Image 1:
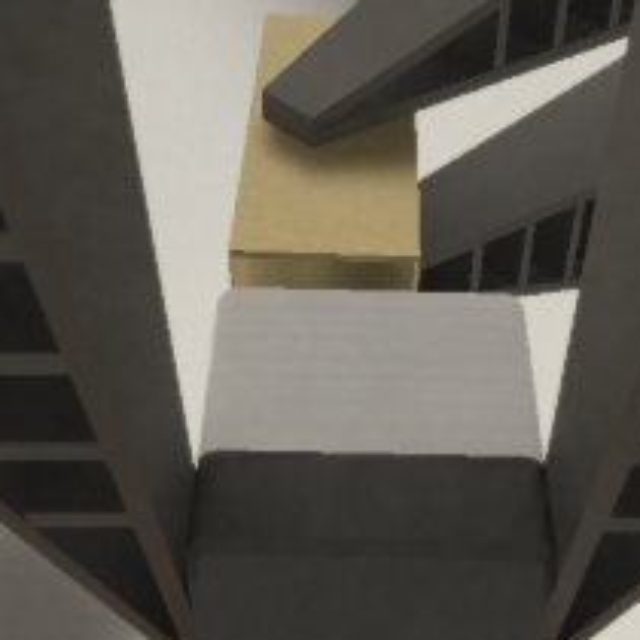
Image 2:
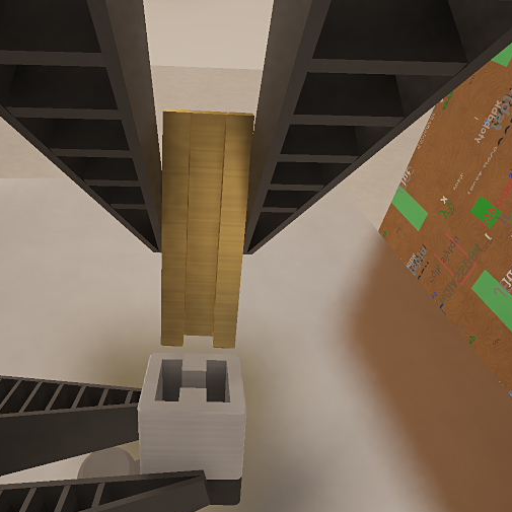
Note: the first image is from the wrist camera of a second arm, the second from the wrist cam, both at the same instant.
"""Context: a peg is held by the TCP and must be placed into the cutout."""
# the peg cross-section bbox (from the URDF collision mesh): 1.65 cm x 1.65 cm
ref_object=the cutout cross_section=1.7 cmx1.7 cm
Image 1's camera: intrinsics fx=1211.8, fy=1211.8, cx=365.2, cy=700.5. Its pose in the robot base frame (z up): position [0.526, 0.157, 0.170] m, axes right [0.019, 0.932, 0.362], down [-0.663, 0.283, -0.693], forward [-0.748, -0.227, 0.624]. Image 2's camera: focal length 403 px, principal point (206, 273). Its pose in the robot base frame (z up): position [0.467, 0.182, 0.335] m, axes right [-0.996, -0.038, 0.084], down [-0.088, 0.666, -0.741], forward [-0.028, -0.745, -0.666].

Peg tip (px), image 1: (323, 339)
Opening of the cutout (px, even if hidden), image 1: (367, 412)
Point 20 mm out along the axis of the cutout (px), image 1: (367, 276)
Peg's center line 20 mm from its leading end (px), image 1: (330, 223)
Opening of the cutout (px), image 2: (193, 379)
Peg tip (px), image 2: (198, 329)
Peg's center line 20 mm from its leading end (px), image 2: (202, 251)
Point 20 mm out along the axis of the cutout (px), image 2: (194, 304)
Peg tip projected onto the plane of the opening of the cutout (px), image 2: (197, 369)
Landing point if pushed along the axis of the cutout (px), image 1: (320, 420)
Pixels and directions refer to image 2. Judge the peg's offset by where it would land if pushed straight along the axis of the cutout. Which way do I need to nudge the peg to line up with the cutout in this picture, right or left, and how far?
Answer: Left, 1.0 mm
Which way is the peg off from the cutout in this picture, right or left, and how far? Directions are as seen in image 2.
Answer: Right, 1.0 mm
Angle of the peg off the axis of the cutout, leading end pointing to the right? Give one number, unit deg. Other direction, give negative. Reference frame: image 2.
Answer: -1
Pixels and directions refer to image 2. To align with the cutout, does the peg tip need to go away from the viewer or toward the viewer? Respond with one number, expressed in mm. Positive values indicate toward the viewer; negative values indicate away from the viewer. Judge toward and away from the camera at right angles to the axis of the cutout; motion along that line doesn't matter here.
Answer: 3.9
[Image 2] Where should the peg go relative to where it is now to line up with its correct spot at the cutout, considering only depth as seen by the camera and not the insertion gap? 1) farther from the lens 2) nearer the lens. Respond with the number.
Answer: 2
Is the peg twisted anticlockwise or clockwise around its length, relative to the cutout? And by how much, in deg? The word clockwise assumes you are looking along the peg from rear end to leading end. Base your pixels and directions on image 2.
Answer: 0 degrees
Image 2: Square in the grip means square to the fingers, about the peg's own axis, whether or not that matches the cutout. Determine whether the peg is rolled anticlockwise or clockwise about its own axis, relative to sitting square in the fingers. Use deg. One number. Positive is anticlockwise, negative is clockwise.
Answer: 0
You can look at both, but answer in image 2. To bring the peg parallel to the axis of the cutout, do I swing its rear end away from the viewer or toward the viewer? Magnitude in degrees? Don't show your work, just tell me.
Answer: 1 degree away
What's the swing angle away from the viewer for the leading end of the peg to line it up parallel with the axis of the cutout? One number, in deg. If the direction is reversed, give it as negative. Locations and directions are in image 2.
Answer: -1
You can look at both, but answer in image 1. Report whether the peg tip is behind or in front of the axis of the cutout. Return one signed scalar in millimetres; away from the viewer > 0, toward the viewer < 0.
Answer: 1.0
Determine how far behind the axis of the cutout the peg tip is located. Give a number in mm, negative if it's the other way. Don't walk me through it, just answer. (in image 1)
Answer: 1.0
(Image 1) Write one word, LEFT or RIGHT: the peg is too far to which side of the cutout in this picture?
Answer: LEFT
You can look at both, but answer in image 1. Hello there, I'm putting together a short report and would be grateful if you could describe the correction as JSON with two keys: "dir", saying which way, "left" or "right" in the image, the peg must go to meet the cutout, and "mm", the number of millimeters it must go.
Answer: {"dir": "right", "mm": 3.9}
